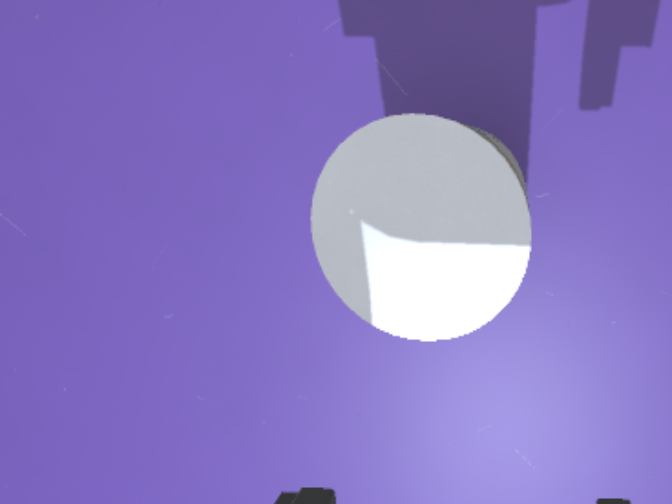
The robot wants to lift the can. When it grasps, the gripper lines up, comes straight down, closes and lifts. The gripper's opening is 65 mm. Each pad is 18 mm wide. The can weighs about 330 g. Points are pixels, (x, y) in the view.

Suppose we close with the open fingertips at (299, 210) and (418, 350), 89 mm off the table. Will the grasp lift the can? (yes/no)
no
